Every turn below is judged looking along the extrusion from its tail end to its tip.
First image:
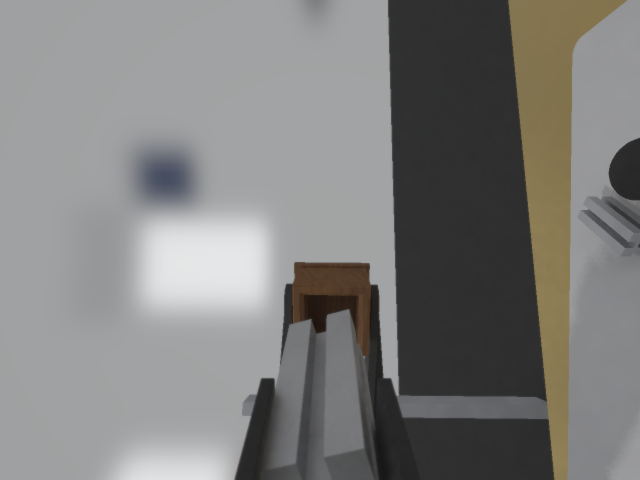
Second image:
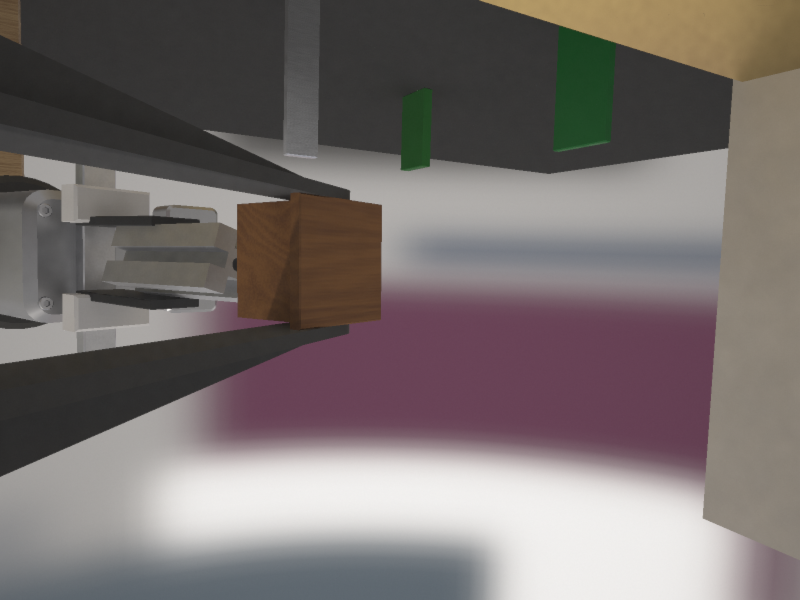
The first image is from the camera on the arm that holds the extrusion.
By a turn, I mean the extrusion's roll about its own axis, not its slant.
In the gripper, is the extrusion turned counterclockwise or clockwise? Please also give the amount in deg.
16.5° counterclockwise
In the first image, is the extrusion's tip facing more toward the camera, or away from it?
Away
